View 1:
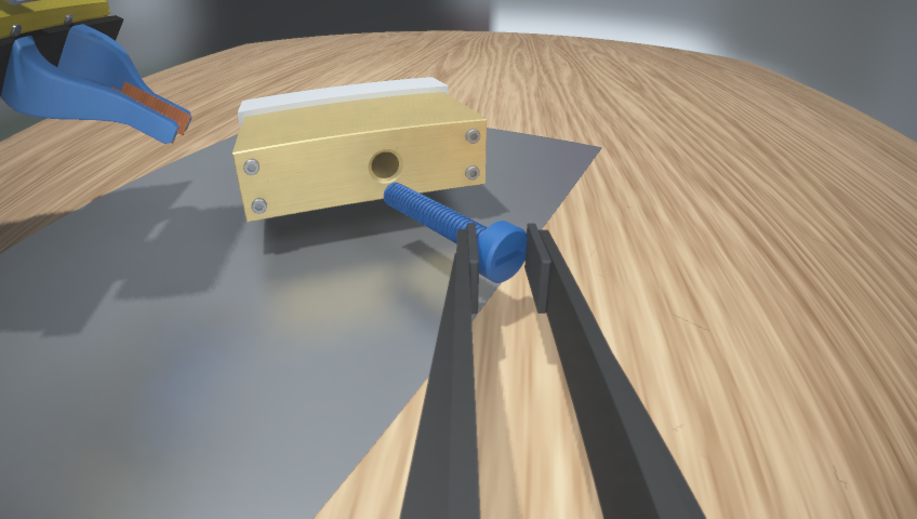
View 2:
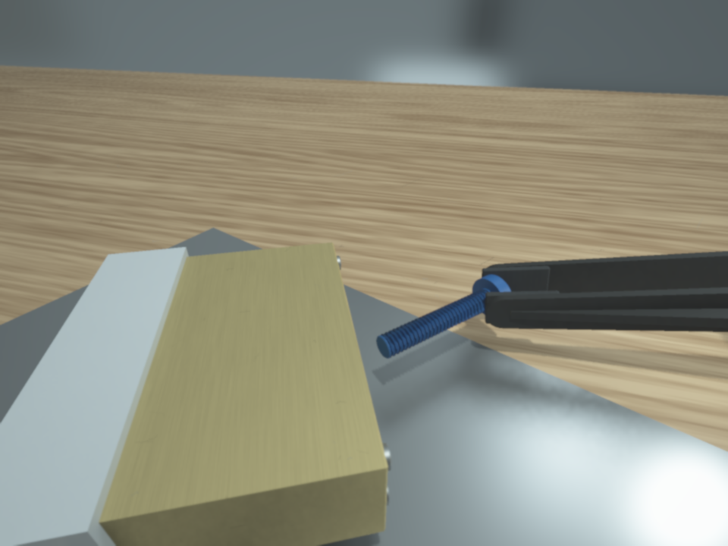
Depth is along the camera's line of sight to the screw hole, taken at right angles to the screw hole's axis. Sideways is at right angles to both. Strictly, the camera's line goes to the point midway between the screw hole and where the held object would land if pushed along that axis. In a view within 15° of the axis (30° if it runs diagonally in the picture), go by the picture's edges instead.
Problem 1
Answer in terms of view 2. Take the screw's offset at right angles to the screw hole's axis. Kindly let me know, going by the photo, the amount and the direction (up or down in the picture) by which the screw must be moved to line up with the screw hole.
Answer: Up, 4.2 mm

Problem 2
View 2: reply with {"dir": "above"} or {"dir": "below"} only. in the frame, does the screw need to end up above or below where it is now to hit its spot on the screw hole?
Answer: {"dir": "above"}

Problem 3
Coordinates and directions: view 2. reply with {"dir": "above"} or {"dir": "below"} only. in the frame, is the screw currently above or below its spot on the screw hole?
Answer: {"dir": "below"}

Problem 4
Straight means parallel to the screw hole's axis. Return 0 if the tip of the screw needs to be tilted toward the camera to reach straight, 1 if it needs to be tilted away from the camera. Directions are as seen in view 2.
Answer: 1

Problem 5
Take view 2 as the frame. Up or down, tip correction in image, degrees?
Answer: Up 15°

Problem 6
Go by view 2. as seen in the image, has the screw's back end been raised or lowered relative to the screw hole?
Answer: it's been raised.

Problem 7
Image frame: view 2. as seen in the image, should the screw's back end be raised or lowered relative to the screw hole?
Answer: it should be lowered.

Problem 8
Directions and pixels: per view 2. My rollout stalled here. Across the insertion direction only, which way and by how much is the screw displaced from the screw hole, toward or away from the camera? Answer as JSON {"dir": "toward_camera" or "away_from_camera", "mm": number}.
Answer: {"dir": "away_from_camera", "mm": 3.8}
